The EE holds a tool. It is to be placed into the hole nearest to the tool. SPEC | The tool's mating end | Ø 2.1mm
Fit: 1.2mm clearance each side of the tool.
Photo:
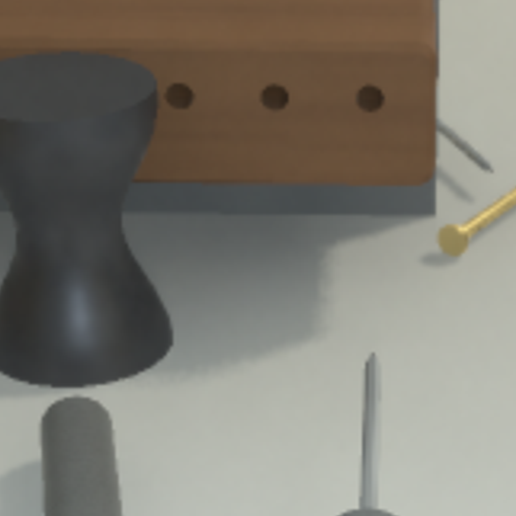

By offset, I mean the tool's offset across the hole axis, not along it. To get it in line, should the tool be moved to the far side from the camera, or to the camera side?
To the camera side, 2.1 mm.

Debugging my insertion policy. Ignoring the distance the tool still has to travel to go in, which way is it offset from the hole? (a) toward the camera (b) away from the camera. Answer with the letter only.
b

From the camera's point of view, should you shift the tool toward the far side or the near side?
The near side

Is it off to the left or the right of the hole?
right

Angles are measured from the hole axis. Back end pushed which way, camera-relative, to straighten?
Toward the camera.
